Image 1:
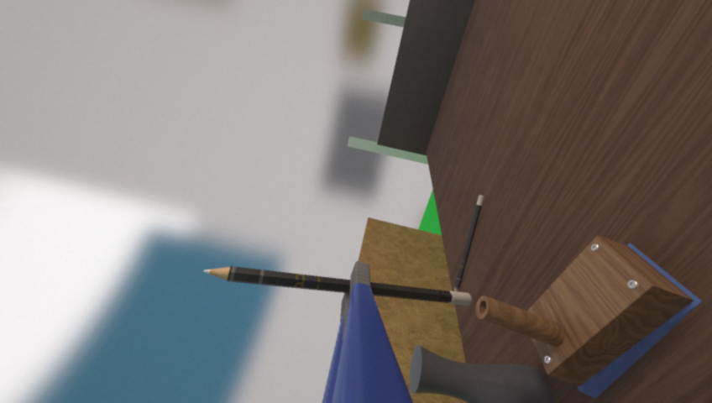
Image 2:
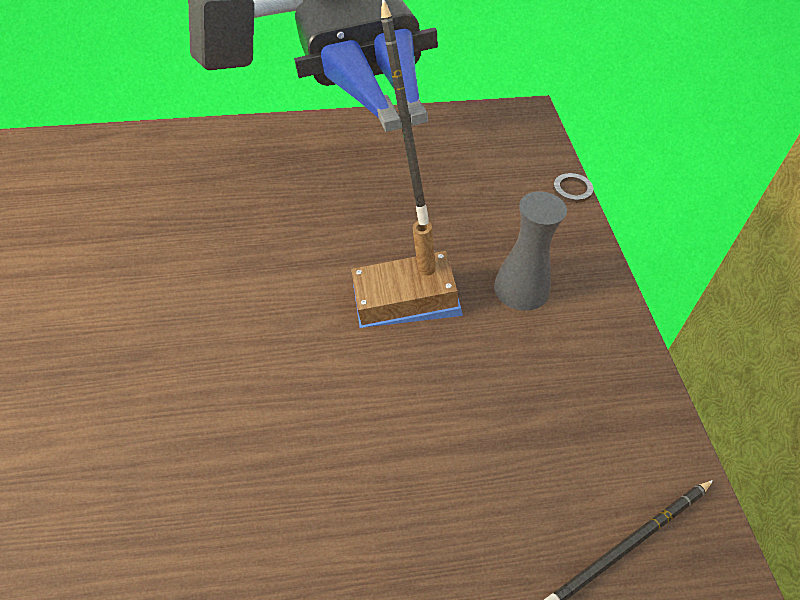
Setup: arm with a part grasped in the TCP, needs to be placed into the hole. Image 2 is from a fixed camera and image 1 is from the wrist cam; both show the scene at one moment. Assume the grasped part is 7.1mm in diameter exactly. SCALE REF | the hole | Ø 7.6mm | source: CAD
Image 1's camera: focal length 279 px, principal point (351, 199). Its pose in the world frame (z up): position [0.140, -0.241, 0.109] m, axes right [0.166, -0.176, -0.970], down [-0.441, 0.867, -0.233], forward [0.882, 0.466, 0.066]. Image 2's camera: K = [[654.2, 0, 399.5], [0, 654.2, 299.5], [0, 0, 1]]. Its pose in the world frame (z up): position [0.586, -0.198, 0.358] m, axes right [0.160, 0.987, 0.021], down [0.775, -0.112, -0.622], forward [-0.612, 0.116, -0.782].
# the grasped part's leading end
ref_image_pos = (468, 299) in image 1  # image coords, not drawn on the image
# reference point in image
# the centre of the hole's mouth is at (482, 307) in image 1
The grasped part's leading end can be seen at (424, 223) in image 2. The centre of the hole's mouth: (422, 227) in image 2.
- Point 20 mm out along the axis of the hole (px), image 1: (449, 295)
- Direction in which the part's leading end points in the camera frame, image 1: [0.93, 0.20, 0.31]
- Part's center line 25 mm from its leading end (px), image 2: (418, 190)
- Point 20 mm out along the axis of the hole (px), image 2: (419, 206)
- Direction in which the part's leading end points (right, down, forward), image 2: [0.18, 0.82, 0.54]
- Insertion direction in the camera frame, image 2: [0.11, 0.60, 0.79]
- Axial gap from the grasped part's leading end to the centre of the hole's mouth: 7.0 mm
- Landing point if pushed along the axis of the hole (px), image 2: (424, 230)
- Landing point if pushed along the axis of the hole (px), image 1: (479, 303)

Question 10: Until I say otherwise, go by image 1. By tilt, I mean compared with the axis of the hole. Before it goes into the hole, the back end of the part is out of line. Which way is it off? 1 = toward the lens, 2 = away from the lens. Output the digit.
1

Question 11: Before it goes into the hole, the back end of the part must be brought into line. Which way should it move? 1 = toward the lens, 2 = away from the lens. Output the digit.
2

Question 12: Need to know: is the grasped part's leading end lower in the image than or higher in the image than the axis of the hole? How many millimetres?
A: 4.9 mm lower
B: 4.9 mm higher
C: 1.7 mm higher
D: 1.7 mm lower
C

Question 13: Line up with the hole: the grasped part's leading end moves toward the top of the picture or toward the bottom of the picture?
Down

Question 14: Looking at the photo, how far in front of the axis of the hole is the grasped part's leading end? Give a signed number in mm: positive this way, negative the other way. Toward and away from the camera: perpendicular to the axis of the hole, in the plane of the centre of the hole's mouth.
-3.9

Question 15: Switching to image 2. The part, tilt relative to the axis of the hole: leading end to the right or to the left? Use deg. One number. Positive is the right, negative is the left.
3.6

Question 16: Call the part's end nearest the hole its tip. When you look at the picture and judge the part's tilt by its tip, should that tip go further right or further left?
The tip should go further left.
